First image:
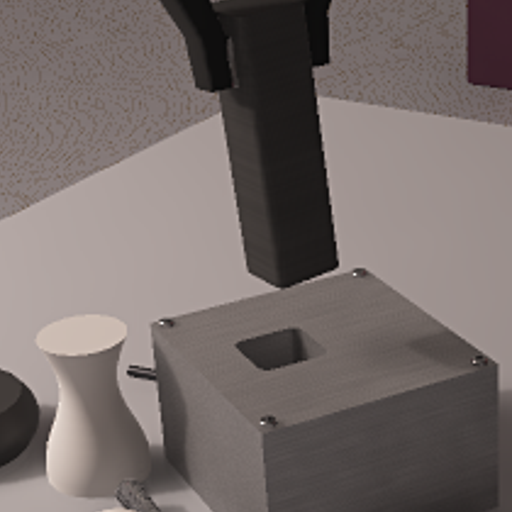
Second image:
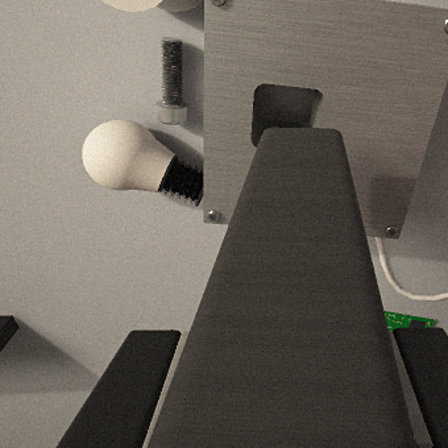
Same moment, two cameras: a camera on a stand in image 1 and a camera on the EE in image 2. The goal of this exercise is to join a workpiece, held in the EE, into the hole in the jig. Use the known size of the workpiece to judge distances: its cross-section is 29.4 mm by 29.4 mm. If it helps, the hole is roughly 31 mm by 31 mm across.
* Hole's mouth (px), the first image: (280, 348)
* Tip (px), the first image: (293, 268)
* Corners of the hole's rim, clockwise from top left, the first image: (231, 343), (297, 325), (331, 353), (262, 372)
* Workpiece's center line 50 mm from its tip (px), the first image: (275, 151)
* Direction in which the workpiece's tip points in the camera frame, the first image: [0.13, 0.87, 0.47]
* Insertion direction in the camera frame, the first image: [0.06, 0.88, 0.47]
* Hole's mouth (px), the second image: (286, 120)
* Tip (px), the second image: (301, 165)
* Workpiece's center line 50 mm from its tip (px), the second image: (296, 247)
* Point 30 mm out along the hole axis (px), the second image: (286, 146)
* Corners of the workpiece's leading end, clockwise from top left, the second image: (260, 127), (343, 128), (338, 201), (263, 199)
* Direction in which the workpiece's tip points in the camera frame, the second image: [0.05, -0.42, 0.91]
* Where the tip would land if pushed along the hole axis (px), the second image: (298, 130)
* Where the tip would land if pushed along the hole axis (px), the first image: (298, 348)
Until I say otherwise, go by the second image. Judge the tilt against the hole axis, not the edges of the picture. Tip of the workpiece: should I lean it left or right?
Left.
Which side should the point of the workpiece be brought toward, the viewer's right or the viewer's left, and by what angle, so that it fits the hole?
The viewer's left, 3°
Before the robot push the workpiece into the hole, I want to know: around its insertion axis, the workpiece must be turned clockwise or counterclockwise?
Clockwise
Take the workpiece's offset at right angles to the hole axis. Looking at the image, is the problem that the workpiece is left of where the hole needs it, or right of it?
It's right of it.
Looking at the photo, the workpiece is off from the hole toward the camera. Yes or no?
No
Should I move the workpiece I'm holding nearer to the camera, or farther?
I should move it nearer.
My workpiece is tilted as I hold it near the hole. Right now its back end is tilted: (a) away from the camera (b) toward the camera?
b
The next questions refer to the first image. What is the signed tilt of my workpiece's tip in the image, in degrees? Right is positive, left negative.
4°
